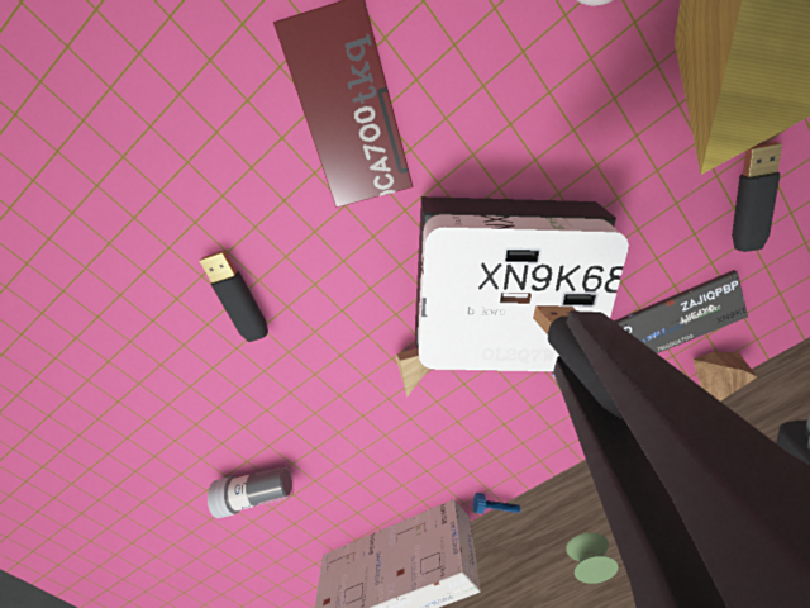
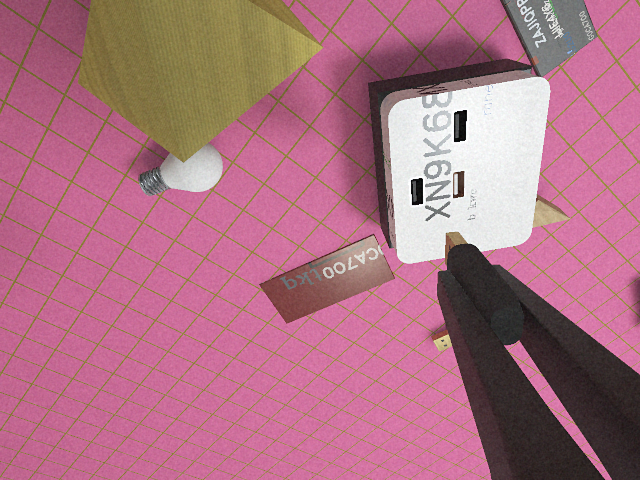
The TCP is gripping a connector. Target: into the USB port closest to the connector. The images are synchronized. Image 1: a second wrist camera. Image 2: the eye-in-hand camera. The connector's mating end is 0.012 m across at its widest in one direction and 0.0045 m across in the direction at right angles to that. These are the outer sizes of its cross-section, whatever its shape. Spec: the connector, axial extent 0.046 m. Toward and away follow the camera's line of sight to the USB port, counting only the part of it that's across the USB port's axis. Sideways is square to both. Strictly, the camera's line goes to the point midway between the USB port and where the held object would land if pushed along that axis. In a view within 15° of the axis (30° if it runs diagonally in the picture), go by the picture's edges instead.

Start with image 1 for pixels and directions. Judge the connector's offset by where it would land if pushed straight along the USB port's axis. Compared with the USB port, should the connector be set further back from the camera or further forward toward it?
Further back

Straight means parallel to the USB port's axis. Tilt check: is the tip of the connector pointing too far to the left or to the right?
left

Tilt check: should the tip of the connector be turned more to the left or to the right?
right
